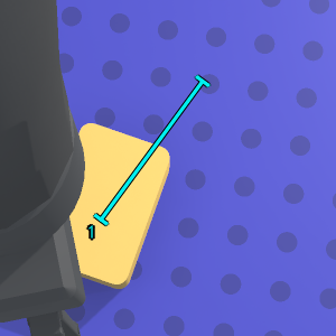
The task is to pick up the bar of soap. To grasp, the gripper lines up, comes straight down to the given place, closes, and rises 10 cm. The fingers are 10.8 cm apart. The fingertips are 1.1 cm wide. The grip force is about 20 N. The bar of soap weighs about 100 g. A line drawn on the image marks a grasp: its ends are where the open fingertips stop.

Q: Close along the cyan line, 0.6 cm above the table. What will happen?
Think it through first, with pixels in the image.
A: Open fingertips: (101, 219) and (202, 81)
Way in: a finger hits the bar of soap at (90, 210).
Answer: A finger hits the bar of soap on the way in.
